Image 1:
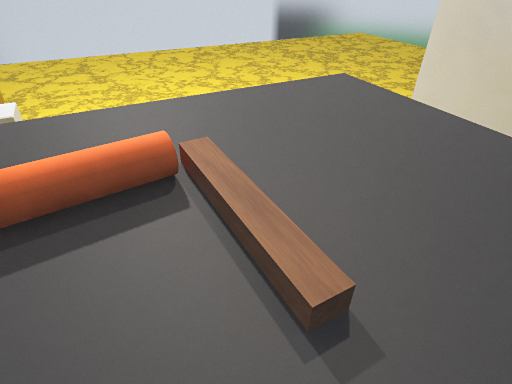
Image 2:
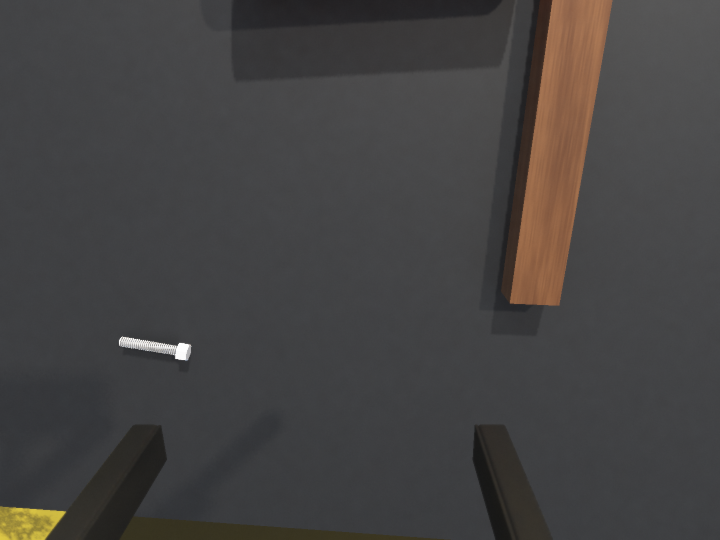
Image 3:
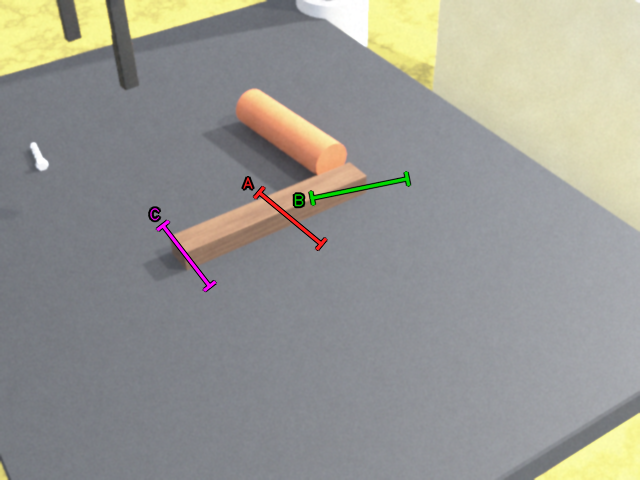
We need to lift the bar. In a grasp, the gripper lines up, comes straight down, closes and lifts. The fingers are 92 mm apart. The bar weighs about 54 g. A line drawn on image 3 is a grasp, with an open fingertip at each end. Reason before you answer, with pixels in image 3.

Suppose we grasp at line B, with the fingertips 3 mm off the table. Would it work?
Open fingertips: (312, 198) and (407, 178)
Way in: a finger hits the bar at (313, 188).
Answer: No
